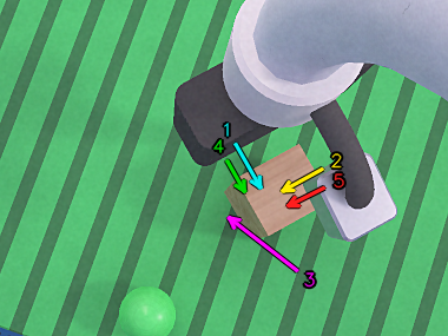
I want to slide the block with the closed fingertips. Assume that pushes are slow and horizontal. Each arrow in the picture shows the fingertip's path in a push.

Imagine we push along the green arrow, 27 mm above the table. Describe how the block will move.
It slides, and turns counterclockwise by about 10° (seen from above).
